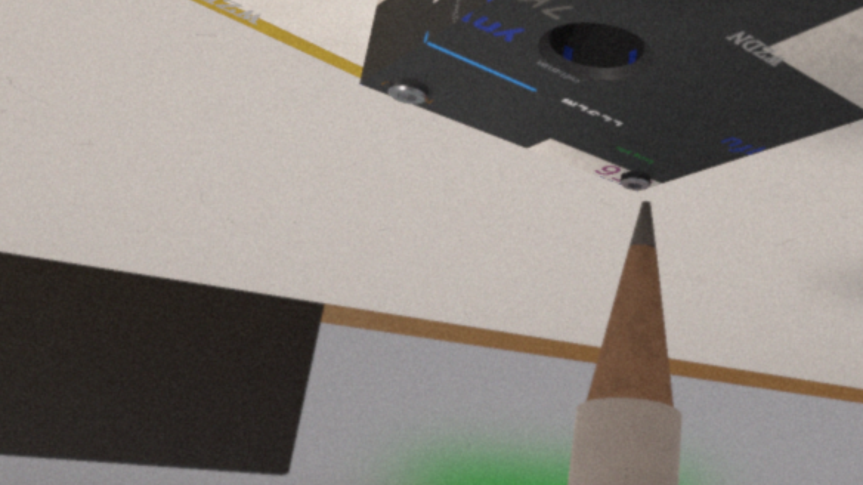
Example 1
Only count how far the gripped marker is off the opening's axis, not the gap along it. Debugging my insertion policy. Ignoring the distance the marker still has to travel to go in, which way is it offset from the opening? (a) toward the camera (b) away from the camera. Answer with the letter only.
a
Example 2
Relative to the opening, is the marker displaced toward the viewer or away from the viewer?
Toward the viewer
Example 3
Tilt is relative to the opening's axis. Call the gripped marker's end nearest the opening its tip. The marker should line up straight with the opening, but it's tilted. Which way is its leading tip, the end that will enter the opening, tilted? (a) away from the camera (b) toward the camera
a
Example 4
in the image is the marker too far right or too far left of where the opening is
too far right
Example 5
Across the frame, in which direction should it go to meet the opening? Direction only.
left
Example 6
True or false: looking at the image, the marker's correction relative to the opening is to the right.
False
